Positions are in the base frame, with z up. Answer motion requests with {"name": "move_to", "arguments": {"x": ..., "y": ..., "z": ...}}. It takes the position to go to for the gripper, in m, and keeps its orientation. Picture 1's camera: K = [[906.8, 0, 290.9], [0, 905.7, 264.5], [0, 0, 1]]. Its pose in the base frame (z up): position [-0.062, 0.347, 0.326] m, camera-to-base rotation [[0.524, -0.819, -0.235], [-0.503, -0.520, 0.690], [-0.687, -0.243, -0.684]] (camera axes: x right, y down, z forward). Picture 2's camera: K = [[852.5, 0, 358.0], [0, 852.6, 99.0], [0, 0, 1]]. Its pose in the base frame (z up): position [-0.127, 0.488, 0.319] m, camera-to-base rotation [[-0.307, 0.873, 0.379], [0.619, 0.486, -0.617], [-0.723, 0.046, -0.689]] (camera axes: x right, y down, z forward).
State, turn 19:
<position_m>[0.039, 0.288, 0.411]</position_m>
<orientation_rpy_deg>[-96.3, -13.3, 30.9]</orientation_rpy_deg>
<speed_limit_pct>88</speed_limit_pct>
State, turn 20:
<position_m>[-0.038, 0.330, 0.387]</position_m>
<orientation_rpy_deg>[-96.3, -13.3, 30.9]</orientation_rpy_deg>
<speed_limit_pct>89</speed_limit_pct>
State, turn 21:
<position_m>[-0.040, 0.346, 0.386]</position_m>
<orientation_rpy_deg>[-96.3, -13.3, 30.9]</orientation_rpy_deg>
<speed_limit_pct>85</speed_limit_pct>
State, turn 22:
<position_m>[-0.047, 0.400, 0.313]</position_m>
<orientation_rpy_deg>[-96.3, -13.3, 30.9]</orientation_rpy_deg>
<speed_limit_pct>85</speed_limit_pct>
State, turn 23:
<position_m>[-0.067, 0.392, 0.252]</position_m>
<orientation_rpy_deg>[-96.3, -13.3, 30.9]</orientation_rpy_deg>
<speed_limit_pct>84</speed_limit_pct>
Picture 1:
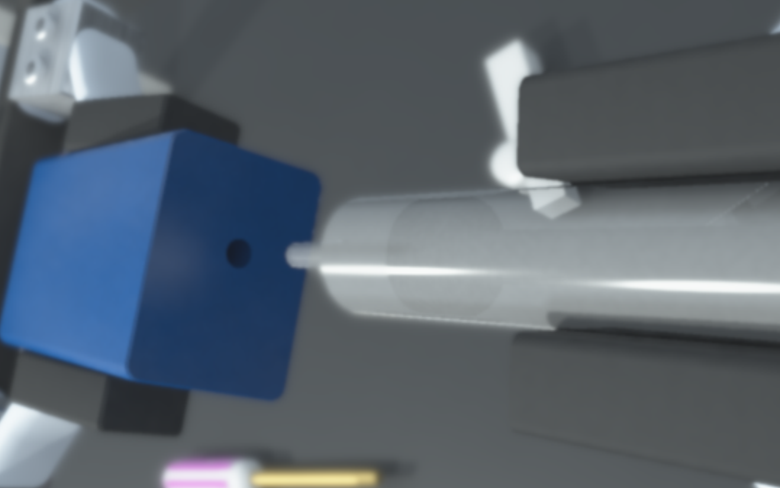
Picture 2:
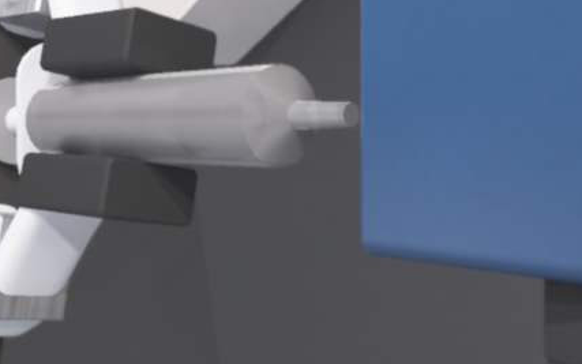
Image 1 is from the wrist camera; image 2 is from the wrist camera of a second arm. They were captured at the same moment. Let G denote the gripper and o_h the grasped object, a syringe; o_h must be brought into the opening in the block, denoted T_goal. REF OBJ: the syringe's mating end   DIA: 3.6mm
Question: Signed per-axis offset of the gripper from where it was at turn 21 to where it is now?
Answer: [-0.027, 0.046, -0.134]
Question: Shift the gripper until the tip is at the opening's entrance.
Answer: {"name": "move_to", "arguments": {"x": -0.073, "y": 0.402, "z": 0.251}}
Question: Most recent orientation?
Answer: [-96.3, -13.3, 30.9]
